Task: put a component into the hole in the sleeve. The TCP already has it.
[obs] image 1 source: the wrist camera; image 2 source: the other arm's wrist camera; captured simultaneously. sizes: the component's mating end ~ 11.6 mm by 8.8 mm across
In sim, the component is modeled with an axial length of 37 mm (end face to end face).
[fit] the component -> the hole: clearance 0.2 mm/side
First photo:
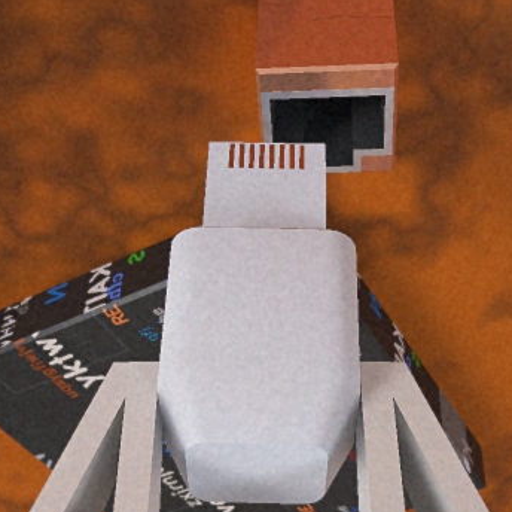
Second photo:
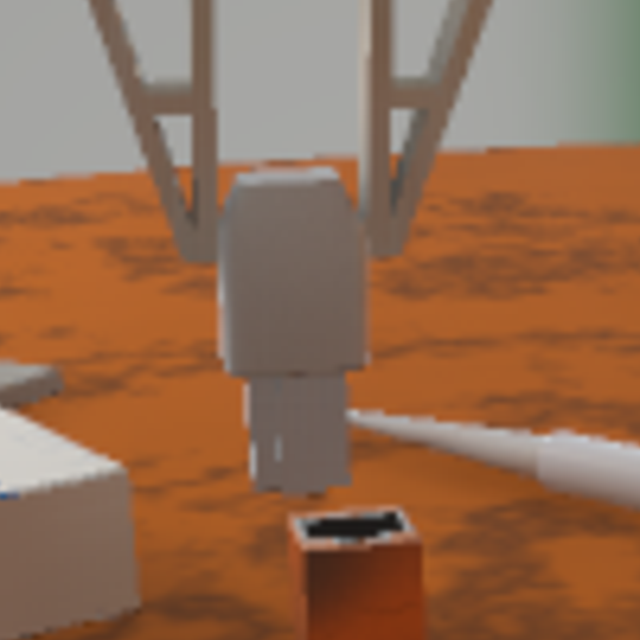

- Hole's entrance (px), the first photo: [327, 124]
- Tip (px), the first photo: [267, 166]
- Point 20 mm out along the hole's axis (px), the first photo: [330, 257]
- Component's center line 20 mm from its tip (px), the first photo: [262, 315]
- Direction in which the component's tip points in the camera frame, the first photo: [0.03, -0.81, 0.59]
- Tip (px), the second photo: [300, 481]
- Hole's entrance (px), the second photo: [353, 525]
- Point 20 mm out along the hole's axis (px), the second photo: [346, 366]
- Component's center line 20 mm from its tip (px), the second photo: [293, 320]
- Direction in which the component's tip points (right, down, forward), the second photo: [0.01, 0.92, 0.39]
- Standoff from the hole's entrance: 6 mm
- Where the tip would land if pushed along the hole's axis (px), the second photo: [302, 530]
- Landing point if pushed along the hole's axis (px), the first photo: [268, 127]
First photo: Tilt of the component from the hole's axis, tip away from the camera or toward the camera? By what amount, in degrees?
Toward, 2.4 degrees
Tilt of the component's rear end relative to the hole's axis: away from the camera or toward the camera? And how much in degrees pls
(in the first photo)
Away, 2.4 degrees
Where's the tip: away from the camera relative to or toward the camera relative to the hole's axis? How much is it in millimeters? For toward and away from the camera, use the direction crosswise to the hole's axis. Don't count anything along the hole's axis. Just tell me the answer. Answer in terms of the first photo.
0 mm
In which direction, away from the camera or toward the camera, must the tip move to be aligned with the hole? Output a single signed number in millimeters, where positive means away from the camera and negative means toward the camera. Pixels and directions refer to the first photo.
0
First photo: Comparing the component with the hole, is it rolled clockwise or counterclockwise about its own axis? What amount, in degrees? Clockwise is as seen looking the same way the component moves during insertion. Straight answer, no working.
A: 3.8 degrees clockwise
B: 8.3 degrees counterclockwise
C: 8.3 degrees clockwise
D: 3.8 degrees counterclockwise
A
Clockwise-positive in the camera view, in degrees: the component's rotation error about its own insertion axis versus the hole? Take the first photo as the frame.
3.8°
